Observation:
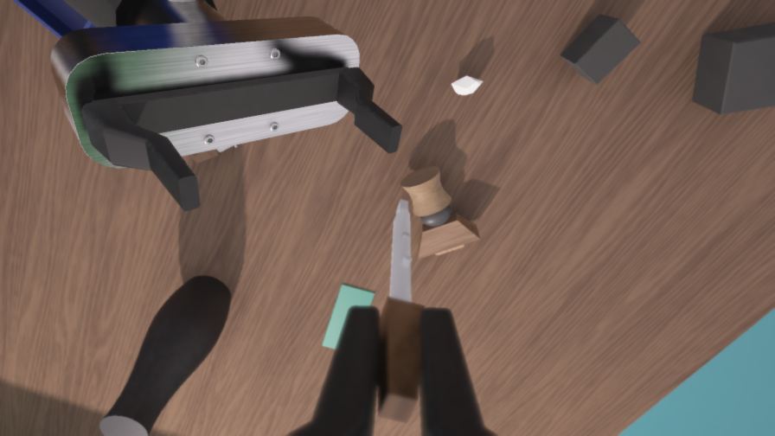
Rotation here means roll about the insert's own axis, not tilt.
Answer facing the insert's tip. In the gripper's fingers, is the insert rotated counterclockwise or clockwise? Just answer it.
counterclockwise
